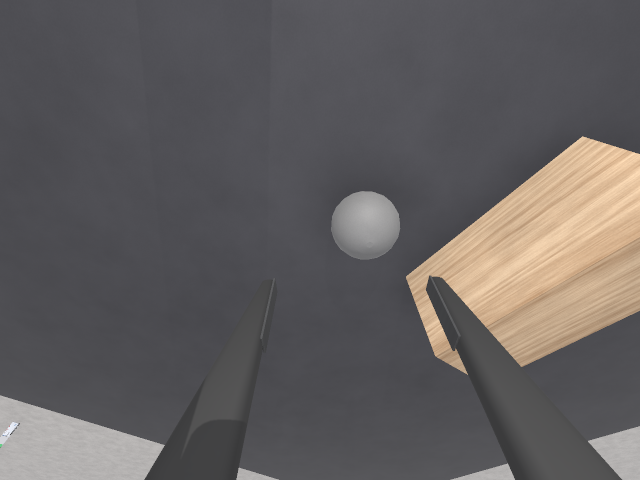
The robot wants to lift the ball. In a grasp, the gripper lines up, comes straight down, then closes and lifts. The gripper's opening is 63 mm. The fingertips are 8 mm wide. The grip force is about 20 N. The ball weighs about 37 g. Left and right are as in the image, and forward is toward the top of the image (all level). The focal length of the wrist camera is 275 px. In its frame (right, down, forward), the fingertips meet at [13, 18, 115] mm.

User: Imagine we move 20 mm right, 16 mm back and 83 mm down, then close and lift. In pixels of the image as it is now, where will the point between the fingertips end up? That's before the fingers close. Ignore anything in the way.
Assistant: [367, 219]

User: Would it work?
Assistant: Yes
